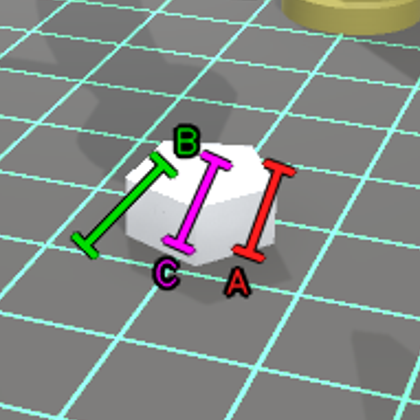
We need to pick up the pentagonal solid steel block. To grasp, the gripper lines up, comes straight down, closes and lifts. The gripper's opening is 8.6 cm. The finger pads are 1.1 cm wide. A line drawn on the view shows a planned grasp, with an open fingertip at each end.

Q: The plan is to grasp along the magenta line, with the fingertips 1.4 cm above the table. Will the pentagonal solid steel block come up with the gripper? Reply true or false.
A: true
